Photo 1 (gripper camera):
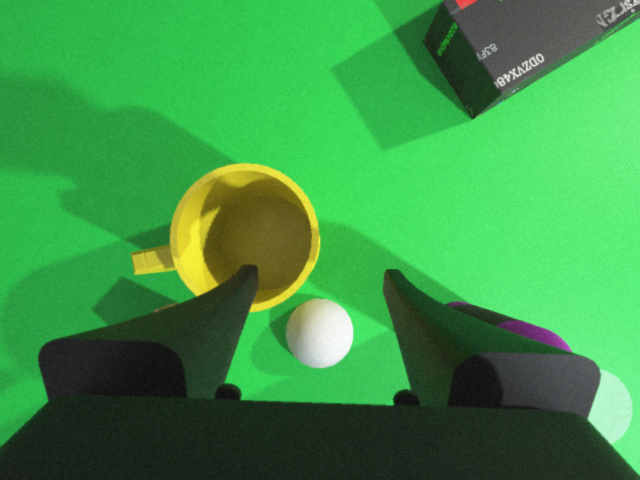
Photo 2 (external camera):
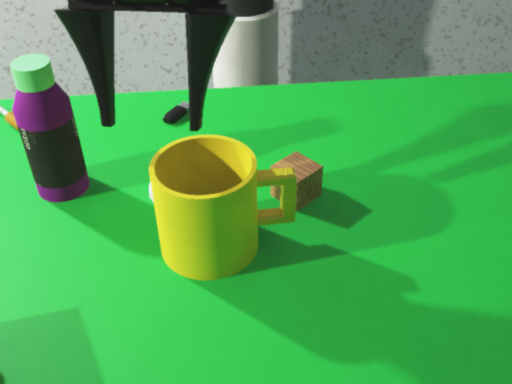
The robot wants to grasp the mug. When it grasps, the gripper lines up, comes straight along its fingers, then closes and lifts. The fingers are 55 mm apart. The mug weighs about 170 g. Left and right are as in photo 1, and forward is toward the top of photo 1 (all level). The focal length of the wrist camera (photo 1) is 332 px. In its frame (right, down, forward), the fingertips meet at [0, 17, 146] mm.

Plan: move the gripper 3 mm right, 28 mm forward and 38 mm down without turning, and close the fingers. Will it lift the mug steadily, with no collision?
Yes

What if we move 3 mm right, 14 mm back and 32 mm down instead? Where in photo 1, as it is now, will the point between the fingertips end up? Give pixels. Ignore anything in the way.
[326, 300]

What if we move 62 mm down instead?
[321, 271]
